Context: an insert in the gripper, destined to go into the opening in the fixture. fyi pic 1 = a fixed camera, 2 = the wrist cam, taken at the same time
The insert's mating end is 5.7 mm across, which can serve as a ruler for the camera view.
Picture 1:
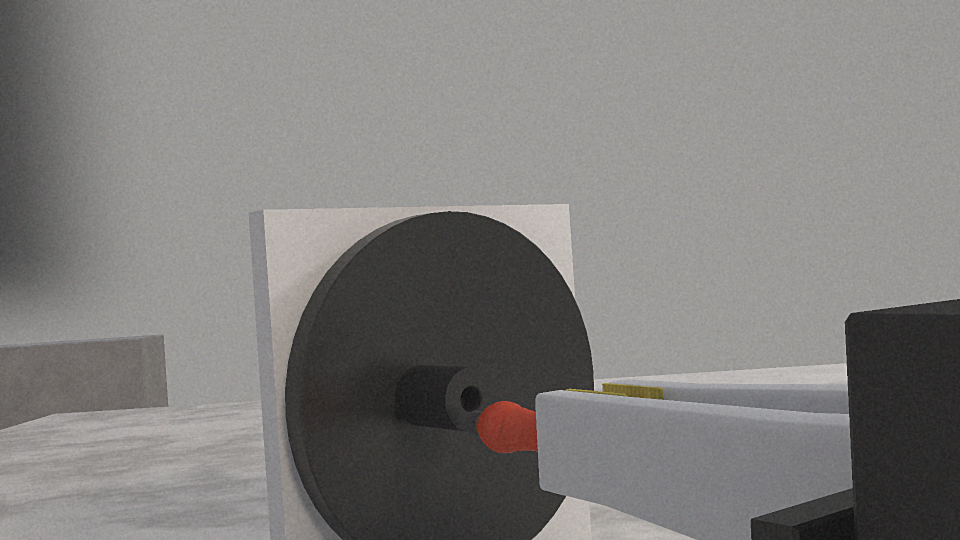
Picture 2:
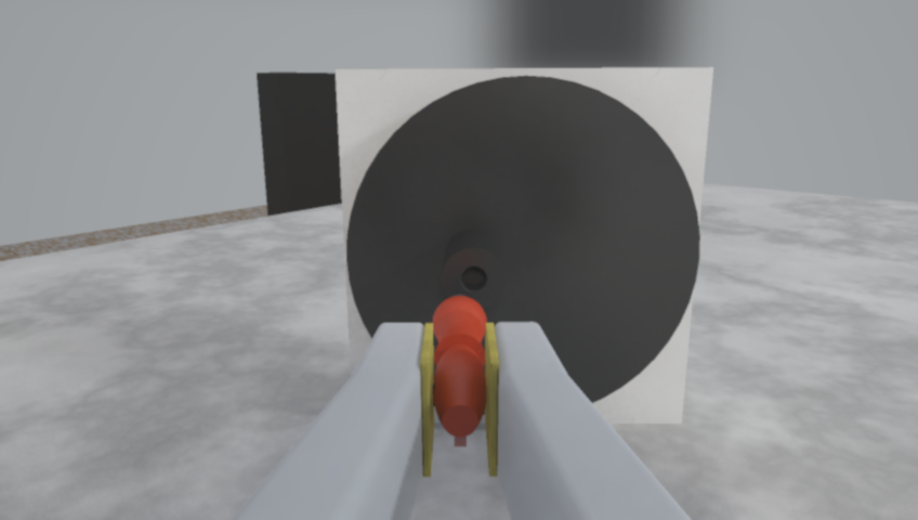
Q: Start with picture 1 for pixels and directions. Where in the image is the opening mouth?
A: [471, 399]

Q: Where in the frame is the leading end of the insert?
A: [474, 422]

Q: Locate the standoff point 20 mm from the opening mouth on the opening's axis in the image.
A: [524, 403]

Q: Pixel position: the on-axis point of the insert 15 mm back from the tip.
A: [515, 428]

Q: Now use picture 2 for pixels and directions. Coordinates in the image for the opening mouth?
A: [473, 279]

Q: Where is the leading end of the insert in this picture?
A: [459, 305]

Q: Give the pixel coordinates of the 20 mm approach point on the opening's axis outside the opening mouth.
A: [474, 306]

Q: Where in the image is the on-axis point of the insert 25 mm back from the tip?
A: [459, 349]

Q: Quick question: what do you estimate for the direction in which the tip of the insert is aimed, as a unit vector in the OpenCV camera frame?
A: [0.00, -0.28, 0.96]

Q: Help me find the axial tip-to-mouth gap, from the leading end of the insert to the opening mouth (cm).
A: 0.51 cm

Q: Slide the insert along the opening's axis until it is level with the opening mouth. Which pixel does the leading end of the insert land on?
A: [459, 298]

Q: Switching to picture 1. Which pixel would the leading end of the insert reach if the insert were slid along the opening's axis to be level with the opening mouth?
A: [461, 421]

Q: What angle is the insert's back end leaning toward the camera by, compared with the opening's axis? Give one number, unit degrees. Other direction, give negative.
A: -1.0

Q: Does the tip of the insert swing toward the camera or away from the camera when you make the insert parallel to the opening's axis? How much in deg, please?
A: Away, 1.0°

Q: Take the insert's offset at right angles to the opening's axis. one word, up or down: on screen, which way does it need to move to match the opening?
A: up

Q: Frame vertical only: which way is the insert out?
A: Toward the bottom

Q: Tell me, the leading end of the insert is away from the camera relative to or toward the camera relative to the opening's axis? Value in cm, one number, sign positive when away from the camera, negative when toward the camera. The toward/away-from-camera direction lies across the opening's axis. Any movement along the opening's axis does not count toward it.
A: -0.23

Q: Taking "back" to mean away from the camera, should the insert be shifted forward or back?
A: back
